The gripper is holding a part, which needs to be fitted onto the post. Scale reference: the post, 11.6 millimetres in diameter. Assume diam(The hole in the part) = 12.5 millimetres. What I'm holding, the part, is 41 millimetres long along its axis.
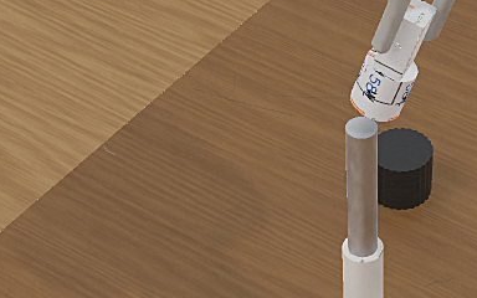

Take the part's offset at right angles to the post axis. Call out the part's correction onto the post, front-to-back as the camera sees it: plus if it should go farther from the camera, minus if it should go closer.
-4 mm
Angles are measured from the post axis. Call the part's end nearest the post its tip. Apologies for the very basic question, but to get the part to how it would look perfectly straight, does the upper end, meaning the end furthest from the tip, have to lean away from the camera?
No
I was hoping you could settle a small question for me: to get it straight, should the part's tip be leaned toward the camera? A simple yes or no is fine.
No
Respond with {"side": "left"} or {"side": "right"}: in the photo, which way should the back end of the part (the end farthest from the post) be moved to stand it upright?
{"side": "left"}
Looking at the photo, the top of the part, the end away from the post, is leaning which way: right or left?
right
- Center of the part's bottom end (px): [374, 104]
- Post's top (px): [361, 127]
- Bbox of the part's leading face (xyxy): [349, 87, 399, 122]
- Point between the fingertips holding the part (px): [403, 43]
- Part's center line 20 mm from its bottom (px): [394, 60]
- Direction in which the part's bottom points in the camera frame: [-0.32, 0.65, 0.69]
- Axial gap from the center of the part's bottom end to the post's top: 7 mm
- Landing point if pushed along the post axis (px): [374, 119]
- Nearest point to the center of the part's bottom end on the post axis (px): [361, 112]
